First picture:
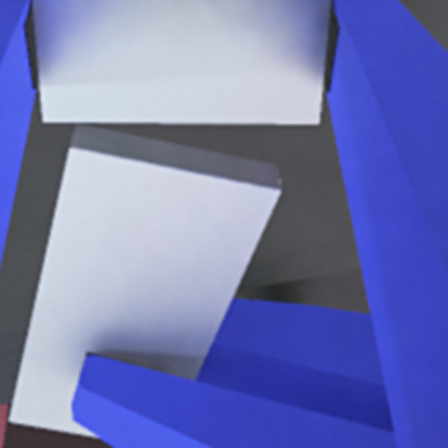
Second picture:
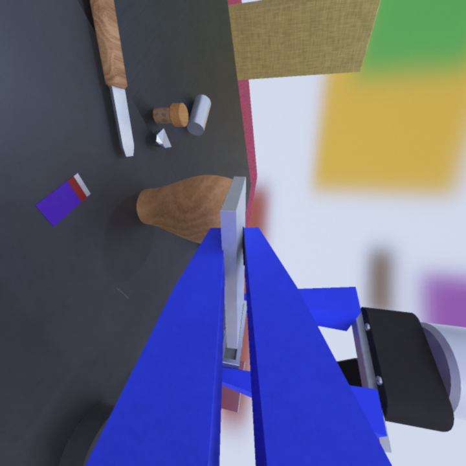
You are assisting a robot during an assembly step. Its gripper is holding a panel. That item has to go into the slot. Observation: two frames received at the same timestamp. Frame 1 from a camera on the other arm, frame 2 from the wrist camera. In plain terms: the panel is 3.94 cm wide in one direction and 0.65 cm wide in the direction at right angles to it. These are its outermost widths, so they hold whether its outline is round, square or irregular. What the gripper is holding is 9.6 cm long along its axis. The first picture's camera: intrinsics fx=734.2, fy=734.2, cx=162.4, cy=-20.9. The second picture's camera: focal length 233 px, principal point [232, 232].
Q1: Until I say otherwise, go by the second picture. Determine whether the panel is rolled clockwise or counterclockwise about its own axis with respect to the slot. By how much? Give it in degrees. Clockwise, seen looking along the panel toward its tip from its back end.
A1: Counterclockwise, 1°
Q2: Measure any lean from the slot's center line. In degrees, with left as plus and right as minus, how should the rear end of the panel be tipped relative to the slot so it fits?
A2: -8°
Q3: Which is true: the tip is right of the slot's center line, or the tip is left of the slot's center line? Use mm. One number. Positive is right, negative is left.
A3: 0.0
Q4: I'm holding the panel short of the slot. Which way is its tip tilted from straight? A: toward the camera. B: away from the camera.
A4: A
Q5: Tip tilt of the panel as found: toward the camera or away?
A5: As found, the tip is tilted 13° toward the camera.
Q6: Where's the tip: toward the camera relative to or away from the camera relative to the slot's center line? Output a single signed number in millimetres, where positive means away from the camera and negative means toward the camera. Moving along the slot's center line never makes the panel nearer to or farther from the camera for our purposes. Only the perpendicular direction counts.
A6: 0.5
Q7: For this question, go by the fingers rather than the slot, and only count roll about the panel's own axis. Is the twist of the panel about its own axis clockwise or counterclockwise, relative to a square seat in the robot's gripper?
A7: Clockwise
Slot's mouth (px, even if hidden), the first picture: [180, 101]
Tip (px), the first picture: [177, 156]
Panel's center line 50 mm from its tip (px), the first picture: [124, 314]
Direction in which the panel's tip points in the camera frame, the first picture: [0.22, -0.82, -0.52]
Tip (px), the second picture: [236, 321]
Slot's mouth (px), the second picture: [234, 328]
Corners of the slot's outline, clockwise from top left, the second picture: [233, 301], [243, 303], [235, 360], [223, 357]
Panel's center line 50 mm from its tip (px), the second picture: [235, 266]
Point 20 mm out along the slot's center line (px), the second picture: [237, 317]
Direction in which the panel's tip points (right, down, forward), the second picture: [0.01, 0.83, 0.55]
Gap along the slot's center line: 12.0 mm
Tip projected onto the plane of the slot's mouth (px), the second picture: [234, 327]
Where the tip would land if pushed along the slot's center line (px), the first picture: [177, 101]
